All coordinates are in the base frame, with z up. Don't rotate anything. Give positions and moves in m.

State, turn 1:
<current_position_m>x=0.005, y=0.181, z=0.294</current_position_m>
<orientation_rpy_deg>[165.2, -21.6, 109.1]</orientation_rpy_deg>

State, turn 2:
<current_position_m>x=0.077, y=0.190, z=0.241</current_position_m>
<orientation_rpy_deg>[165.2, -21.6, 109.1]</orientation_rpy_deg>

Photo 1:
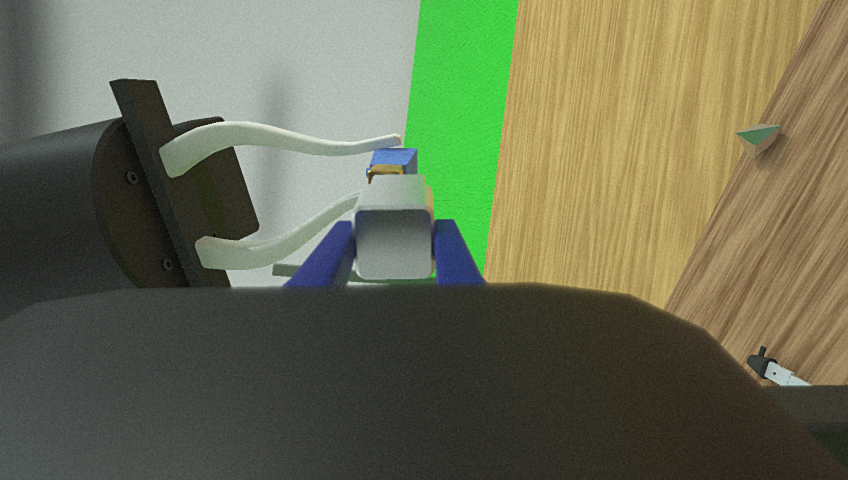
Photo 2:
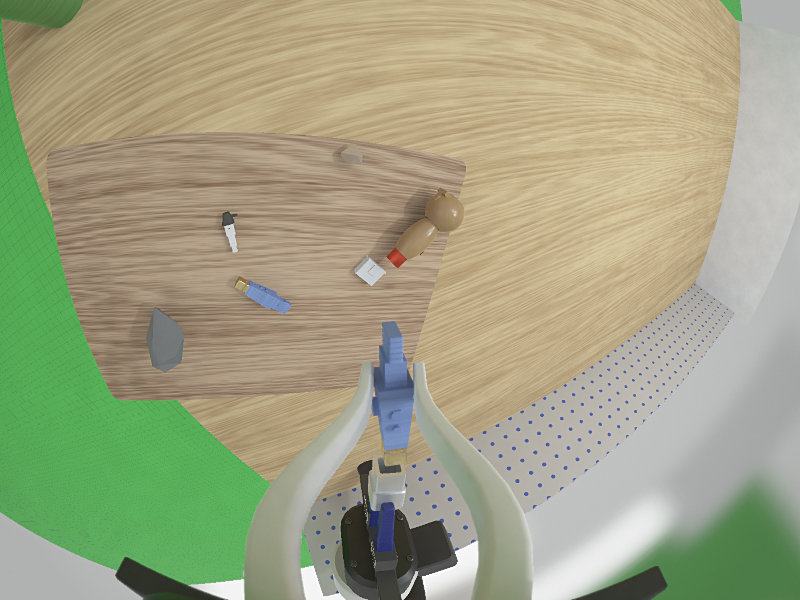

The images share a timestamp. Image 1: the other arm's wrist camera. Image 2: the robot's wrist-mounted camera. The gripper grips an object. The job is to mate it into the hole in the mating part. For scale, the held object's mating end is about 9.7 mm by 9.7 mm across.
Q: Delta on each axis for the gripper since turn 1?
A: x=0.072, y=0.009, z=-0.053
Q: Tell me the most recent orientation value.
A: [165.2, -21.6, 109.1]
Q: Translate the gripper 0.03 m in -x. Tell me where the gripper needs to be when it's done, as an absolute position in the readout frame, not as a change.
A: x=0.047, y=0.190, z=0.241
